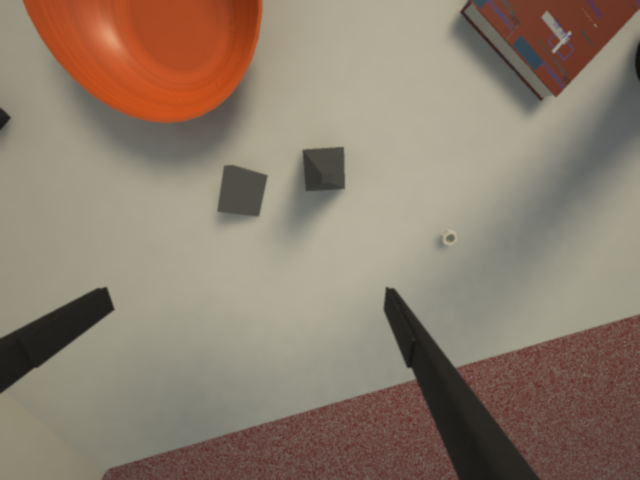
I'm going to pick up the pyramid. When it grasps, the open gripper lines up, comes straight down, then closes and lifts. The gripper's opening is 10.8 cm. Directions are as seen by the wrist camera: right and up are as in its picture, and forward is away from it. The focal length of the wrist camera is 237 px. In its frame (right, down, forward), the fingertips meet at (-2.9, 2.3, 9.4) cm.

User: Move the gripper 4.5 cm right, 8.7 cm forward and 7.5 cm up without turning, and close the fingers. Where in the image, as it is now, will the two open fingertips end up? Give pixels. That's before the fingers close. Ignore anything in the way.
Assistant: (270, 172) and (412, 172)

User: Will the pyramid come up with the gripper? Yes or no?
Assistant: Yes

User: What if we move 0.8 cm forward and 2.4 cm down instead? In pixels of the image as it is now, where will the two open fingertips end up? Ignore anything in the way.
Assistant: (127, 350) and (379, 350)

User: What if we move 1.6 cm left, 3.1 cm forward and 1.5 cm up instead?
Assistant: (132, 255) and (337, 255)
